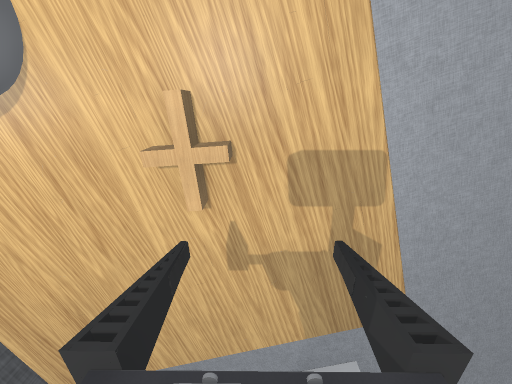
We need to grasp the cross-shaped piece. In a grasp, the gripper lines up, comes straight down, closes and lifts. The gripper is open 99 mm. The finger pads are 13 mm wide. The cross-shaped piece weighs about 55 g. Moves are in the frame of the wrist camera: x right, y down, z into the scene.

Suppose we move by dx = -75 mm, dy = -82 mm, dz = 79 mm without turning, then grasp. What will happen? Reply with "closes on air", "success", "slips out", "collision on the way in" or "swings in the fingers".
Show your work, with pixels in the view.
Open fingertips: (140, 151) and (234, 150)
Their height above the table: 14 mm
Way in: clear.
The fingers overlap it by 15 mm from their tips.
Width at the pads: 87 mm
Once gripped, the pads press on it head-on.
Weight: about 55 g
Center of mass: (188, 153), 4 mm horizontally from the middle of where it's gripped
The pads can hold that.
Answer: success

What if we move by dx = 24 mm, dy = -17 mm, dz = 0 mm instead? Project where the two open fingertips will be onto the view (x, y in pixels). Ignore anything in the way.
(223, 224) and (368, 224)

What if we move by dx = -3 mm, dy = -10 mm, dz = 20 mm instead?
(193, 229) and (320, 228)

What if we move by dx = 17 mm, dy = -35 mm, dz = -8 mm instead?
(211, 198) and (364, 197)

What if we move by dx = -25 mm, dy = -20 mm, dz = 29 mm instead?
(169, 215) and (290, 215)

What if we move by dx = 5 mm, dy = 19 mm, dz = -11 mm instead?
(191, 283) and (347, 283)

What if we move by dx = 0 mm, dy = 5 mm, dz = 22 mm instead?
(197, 248) and (323, 247)

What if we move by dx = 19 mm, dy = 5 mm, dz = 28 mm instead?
(222, 246) and (344, 245)

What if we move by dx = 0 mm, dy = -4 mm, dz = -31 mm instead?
(172, 256) and (353, 255)
